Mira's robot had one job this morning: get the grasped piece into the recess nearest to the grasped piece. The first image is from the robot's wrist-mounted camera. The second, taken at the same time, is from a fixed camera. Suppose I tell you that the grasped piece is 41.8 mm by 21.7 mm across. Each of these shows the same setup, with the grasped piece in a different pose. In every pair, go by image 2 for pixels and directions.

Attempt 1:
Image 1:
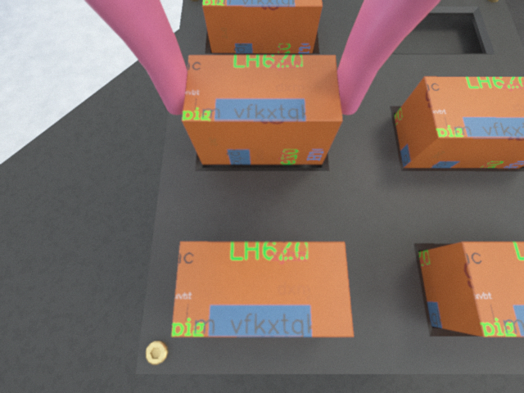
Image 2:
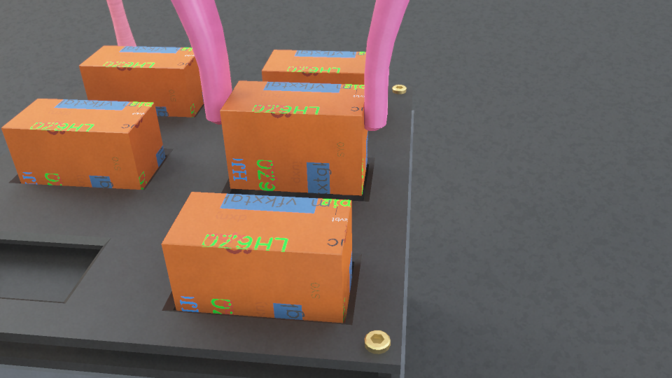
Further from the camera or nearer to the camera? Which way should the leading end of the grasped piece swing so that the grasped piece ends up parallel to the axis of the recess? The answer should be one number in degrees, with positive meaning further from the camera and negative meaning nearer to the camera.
0

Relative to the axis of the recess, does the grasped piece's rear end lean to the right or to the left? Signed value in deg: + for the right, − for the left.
0

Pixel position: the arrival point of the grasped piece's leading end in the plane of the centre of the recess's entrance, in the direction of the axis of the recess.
[301, 174]

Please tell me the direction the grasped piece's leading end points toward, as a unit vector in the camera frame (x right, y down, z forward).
[0.02, 0.84, 0.55]

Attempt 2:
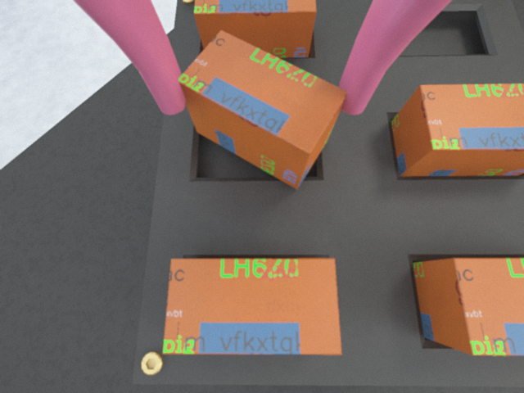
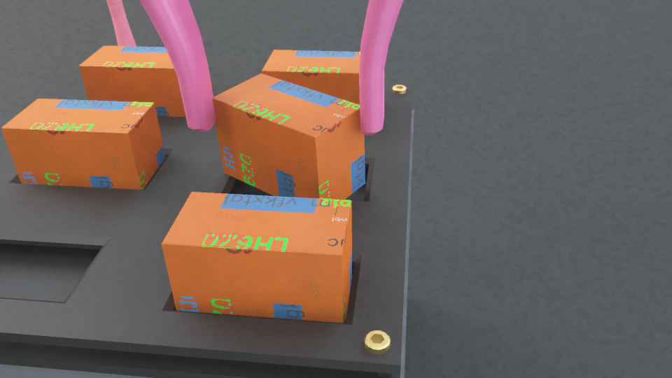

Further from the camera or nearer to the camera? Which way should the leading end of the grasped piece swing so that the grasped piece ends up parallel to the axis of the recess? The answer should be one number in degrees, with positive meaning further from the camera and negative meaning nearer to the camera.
-2

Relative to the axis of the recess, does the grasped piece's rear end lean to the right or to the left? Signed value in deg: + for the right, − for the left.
-2

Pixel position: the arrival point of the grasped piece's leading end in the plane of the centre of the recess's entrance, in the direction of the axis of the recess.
[293, 180]

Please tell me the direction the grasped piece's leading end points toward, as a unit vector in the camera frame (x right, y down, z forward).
[0.05, 0.82, 0.57]

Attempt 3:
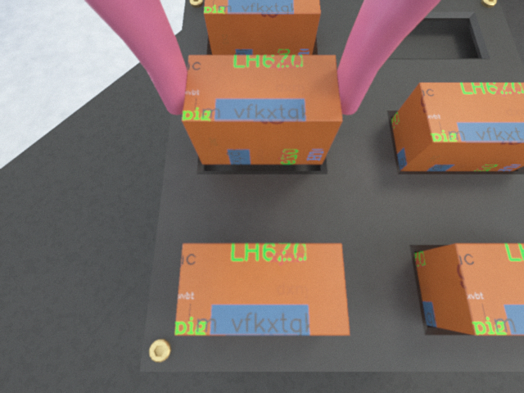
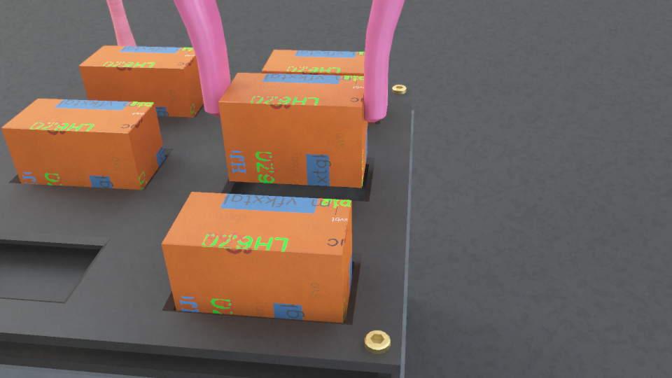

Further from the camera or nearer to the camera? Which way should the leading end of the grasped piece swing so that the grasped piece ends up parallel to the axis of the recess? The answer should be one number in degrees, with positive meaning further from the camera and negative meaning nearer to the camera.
0

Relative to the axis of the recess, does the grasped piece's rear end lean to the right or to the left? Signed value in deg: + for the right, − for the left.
0

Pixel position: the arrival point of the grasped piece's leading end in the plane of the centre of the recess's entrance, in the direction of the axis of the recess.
[301, 175]

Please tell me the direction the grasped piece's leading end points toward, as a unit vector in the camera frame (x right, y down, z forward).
[0.02, 0.84, 0.55]

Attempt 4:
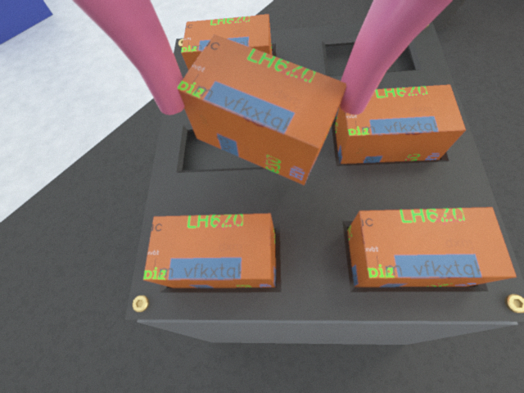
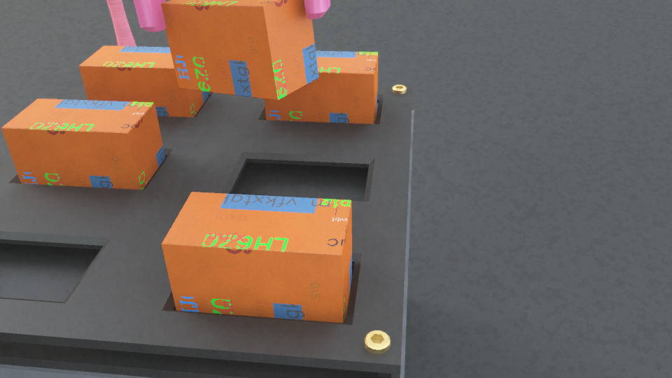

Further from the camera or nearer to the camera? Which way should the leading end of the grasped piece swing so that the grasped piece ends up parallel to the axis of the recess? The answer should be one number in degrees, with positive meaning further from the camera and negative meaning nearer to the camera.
6

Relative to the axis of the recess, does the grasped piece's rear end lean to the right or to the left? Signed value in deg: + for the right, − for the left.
-4

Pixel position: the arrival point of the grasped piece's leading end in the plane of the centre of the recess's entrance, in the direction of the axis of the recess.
[255, 151]

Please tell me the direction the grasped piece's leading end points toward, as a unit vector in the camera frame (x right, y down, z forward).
[0.11, 0.88, 0.46]

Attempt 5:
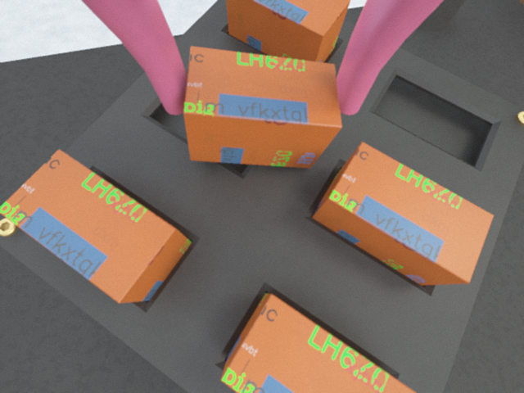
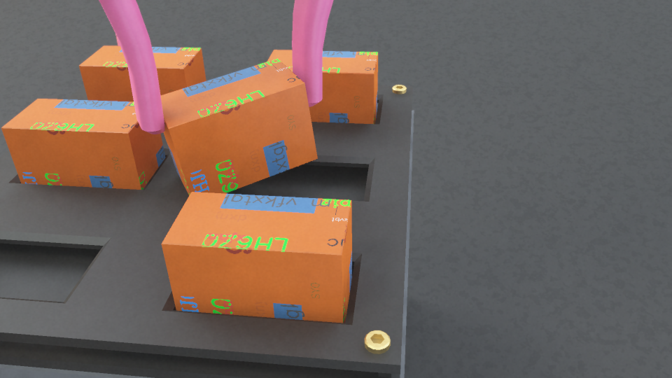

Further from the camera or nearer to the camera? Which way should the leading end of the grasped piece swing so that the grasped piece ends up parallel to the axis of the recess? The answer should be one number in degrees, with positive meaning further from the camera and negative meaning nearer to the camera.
-3

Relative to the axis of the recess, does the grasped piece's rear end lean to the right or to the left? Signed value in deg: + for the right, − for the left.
-6

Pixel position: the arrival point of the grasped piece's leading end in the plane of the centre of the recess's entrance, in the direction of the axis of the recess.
[247, 174]

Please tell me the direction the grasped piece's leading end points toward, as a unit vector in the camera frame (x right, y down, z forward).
[0.12, 0.79, 0.59]
